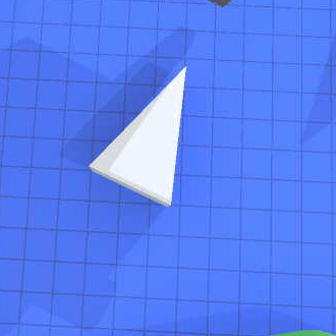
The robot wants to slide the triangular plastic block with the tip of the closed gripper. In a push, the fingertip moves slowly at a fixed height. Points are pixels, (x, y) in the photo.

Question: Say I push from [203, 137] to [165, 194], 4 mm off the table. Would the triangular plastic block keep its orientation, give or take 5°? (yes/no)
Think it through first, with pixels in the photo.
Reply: In the photo, it goes mostly down.
The center of mass is at [147, 148].
The push's line passes right of the center of mass.
Pushing down, right of the center of mass, turns it clockwise.
Answer: no
